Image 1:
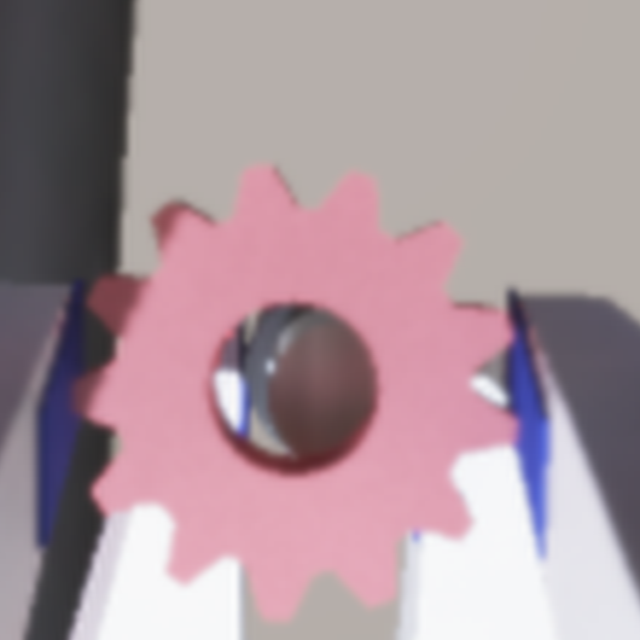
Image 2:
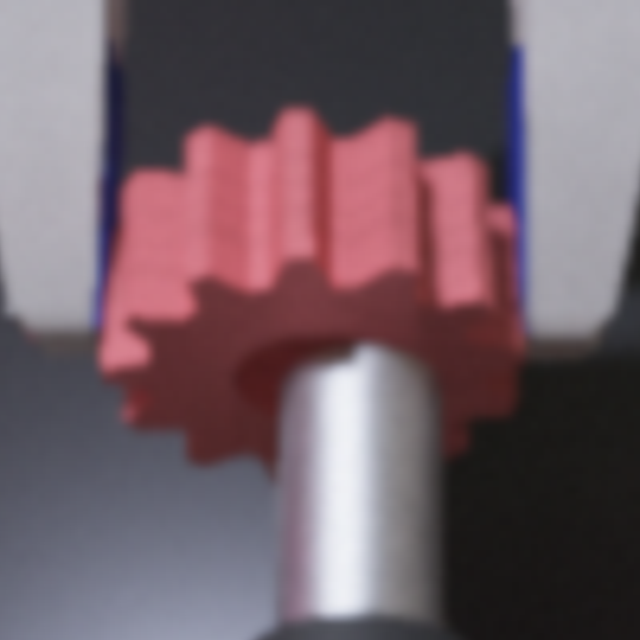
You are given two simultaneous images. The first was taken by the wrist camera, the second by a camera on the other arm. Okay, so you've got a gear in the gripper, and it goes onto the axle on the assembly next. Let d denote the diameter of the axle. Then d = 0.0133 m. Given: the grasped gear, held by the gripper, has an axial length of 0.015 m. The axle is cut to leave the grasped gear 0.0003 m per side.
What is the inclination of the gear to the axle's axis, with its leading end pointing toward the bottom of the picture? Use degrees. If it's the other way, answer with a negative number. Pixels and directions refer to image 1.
1.2

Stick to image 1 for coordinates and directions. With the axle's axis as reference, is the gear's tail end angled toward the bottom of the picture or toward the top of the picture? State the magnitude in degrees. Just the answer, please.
up, 1.2 degrees

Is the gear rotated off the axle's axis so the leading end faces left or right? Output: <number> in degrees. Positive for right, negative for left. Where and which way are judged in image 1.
1.5

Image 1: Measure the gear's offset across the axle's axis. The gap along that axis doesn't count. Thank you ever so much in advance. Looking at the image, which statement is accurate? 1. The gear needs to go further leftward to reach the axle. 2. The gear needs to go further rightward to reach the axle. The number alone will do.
2

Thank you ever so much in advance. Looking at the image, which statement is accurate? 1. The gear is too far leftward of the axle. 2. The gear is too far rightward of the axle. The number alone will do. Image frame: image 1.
1

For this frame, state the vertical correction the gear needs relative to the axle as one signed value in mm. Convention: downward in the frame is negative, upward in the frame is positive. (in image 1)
-2.3 mm
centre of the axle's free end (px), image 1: (342, 398)
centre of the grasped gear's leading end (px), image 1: (298, 374)
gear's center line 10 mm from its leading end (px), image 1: (295, 383)
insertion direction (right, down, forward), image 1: [0.02, 0.11, 0.99]
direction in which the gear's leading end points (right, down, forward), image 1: [0.04, 0.13, 0.99]
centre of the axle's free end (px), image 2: (361, 388)
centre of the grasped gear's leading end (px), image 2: (315, 379)
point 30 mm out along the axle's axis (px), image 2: (363, 108)
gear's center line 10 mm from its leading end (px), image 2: (314, 283)
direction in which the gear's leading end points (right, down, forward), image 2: [0.02, 0.83, -0.56]
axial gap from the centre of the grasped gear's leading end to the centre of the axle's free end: 2.2 mm
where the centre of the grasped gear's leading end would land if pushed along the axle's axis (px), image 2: (314, 401)
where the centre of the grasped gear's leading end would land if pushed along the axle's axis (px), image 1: (298, 372)
